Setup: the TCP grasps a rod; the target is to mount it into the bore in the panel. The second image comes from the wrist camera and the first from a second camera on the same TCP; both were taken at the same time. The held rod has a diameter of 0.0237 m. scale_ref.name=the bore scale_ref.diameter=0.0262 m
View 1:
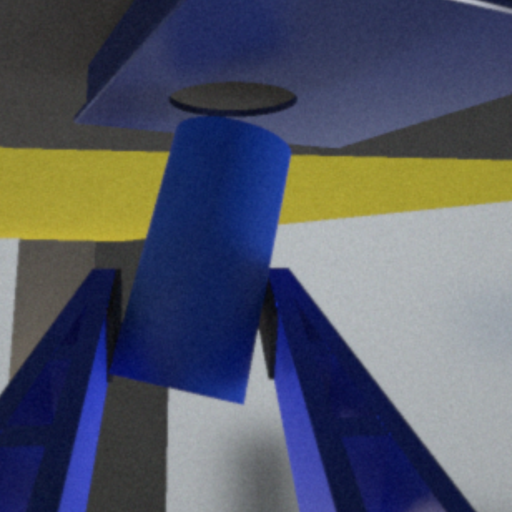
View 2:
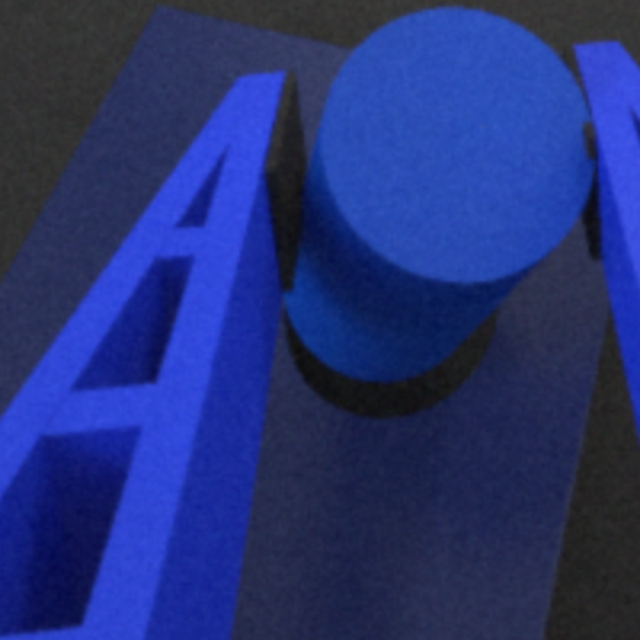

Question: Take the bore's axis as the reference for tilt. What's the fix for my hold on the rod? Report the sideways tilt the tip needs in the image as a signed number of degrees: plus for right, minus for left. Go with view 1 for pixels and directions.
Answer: -12°

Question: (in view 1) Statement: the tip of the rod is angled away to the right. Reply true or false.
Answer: true

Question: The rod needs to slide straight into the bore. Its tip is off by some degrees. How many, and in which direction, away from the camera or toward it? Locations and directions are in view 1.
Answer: 11 degrees, away from the camera.

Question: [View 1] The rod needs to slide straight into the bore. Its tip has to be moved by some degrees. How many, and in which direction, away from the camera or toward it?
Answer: 11 degrees, toward the camera.
